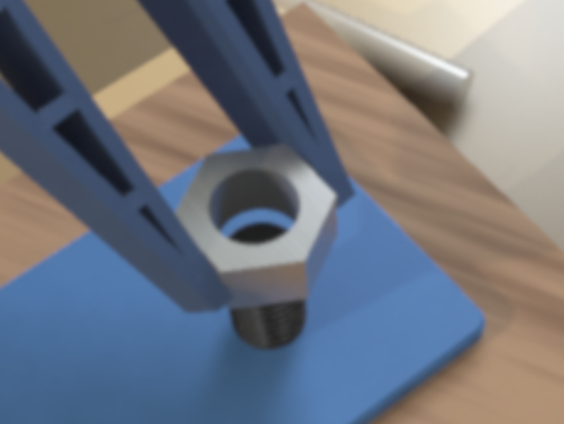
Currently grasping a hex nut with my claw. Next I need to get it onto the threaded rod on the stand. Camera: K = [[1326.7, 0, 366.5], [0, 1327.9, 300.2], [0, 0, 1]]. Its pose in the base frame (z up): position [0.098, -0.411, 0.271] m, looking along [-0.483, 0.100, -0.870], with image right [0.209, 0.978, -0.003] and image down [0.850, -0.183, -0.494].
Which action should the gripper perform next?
It's lined up and straight, so push it straight on.
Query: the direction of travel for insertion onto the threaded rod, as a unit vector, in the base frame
[0.00, 0.00, -1.00]
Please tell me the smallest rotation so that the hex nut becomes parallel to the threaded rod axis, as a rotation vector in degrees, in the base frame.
[0, 0, 0]
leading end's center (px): [259, 246]
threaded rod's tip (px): [260, 254]
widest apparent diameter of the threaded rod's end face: 76 px
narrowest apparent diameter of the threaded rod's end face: 64 px
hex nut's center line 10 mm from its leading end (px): [256, 217]
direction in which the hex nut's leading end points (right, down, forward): [0.00, 0.50, 0.87]
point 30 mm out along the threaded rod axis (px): [247, 162]
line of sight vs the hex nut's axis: 32 degrees
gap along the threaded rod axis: 2.9 mm
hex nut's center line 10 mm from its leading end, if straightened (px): [255, 217]
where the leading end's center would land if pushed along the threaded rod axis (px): [261, 254]
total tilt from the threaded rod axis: 0 degrees
